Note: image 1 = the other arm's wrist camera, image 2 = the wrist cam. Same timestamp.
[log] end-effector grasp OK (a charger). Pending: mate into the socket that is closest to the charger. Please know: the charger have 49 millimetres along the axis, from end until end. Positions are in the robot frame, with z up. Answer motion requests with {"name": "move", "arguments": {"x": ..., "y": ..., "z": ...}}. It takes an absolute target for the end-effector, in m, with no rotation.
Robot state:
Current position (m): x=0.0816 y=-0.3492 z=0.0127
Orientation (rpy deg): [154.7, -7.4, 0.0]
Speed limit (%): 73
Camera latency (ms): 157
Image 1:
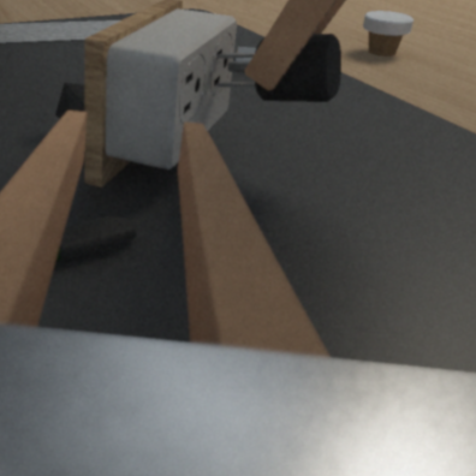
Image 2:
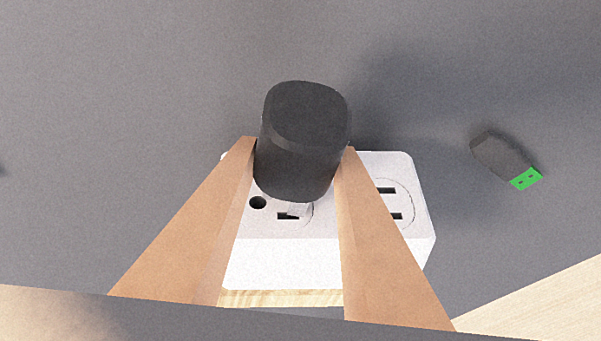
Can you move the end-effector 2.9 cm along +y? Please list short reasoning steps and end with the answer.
Now at x=0.0816 y=-0.3492 z=0.0127
Move by x=0.0000 y=0.0290 z=0.0000
x: 0.0816 + 0.0000 = 0.0816
y: -0.3492 + 0.0290 = -0.3202
z: 0.0127 + 0.0000 = 0.0127
Answer: {"name": "move", "arguments": {"x": 0.0816, "y": -0.3202, "z": 0.0127}}
